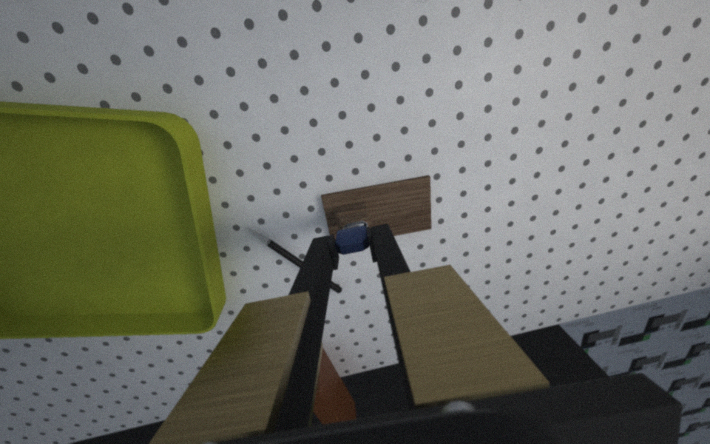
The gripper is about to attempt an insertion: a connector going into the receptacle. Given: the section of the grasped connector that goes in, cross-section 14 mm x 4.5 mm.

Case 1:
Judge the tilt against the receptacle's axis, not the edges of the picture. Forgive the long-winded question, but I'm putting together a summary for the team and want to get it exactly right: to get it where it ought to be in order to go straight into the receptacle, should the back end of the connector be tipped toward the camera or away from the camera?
Away
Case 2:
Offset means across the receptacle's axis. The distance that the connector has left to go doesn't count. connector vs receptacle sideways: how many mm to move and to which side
2 mm, right
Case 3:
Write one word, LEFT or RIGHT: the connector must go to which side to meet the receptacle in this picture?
RIGHT
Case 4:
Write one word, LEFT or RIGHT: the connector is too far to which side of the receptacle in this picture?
LEFT
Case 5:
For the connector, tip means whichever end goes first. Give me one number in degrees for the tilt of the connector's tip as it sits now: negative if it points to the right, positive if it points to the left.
-3°
